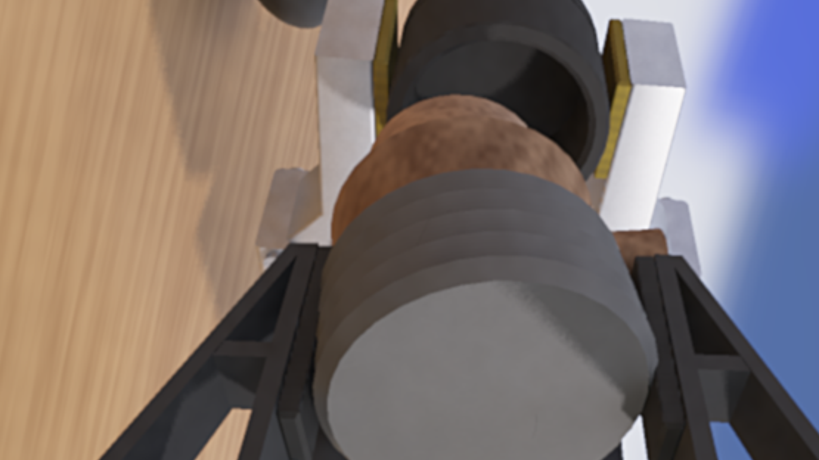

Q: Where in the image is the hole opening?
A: (498, 131)

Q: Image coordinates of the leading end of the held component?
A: (454, 174)

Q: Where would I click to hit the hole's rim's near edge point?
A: (504, 43)

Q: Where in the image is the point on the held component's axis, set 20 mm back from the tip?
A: (467, 254)

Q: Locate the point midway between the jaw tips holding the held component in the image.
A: (486, 275)

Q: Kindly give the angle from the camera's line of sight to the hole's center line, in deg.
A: 32 deg

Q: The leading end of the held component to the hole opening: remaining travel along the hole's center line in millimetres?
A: 12.4 mm

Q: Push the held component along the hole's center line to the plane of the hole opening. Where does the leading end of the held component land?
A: (457, 128)

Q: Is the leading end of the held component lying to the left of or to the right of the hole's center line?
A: left

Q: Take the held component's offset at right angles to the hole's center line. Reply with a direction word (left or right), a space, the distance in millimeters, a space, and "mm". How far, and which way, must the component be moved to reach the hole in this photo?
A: right 6.4 mm

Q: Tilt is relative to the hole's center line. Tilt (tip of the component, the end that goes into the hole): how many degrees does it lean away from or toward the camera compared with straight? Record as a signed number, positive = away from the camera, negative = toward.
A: 5°

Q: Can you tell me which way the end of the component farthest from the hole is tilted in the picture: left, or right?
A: Right

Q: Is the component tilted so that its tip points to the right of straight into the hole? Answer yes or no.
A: no
